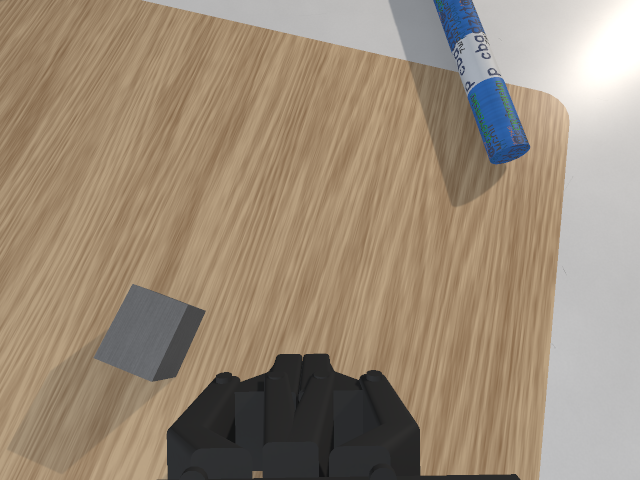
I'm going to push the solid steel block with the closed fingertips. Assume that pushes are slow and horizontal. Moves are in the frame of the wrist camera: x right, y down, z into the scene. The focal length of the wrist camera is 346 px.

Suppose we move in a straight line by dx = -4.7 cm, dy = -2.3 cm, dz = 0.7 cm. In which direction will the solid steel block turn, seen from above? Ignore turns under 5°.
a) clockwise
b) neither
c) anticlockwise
c

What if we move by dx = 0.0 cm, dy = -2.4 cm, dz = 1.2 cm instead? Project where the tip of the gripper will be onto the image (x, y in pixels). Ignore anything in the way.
[304, 314]

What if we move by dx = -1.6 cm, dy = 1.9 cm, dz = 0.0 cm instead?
[259, 444]
